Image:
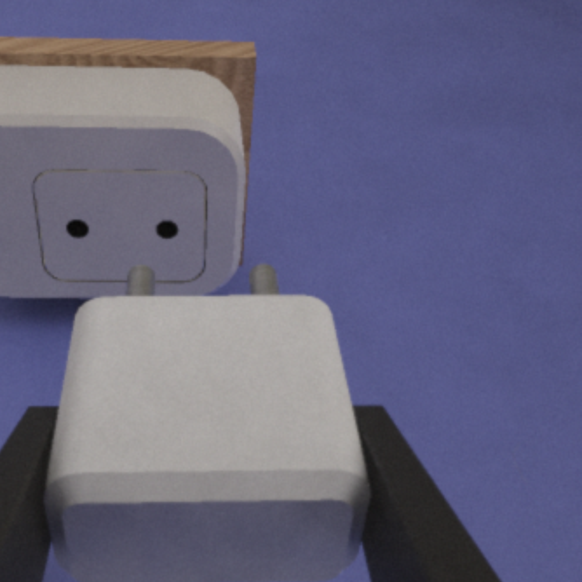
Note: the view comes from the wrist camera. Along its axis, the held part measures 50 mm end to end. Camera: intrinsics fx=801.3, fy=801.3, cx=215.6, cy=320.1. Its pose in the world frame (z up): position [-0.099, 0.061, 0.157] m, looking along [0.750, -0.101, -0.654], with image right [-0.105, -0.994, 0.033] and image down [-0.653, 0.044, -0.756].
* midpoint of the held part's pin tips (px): [202, 273]
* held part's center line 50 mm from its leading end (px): [208, 542]
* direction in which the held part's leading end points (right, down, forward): [-0.03, -0.63, 0.78]
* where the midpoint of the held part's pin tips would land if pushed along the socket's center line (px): [198, 142]
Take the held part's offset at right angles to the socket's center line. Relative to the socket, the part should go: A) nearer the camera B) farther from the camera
B
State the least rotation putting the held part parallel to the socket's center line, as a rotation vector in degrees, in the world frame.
[0, -2, 0]
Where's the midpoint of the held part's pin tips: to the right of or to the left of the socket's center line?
right
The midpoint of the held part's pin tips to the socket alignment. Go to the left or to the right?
left
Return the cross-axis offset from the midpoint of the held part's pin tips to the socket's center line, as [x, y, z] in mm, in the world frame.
[1.2, 15.8, -20.8]
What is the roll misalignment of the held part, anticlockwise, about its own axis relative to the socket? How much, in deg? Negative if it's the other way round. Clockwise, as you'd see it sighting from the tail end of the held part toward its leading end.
1
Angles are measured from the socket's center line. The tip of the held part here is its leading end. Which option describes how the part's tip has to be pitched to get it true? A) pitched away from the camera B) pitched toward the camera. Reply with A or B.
B
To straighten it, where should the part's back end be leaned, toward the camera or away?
It should be leaned away from the camera.
